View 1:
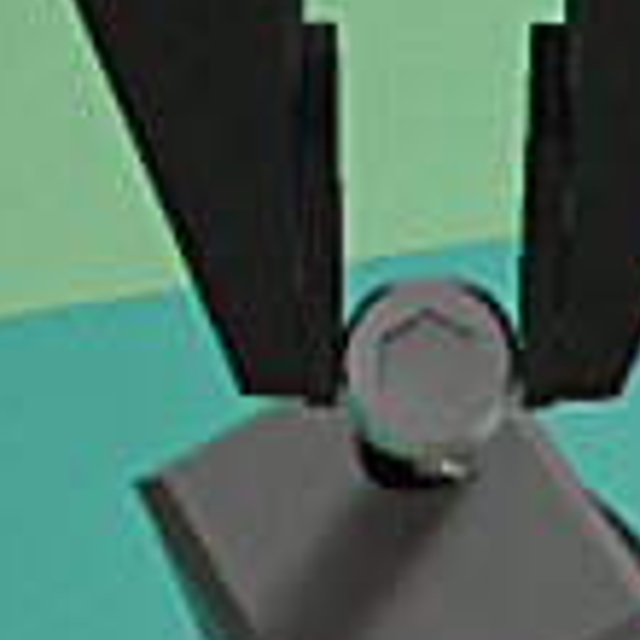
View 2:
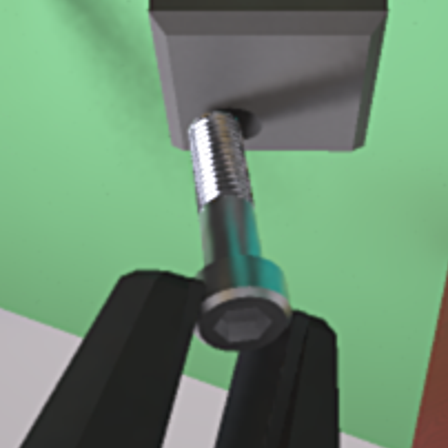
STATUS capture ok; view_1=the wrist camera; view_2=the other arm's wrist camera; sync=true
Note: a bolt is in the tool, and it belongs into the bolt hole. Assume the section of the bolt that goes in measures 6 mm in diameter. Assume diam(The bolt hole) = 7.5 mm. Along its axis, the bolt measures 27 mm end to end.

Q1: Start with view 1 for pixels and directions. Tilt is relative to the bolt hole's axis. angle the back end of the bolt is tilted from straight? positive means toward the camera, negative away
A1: +19.5°
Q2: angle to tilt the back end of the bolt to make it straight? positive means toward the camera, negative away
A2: -19.5°
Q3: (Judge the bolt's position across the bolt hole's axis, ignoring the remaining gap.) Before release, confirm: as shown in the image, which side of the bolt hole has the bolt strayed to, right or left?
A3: Right
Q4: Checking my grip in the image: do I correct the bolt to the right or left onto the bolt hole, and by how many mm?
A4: Left, 2 mm
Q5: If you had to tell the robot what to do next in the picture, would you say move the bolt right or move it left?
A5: I'd say move it left.
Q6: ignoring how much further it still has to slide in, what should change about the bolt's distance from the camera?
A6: make it farther
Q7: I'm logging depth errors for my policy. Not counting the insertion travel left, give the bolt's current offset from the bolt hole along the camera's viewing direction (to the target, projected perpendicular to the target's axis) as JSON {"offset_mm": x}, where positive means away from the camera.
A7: {"offset_mm": -1}
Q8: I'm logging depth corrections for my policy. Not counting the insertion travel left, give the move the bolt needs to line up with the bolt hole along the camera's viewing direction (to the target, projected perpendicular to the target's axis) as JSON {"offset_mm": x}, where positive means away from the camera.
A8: {"offset_mm": 1}
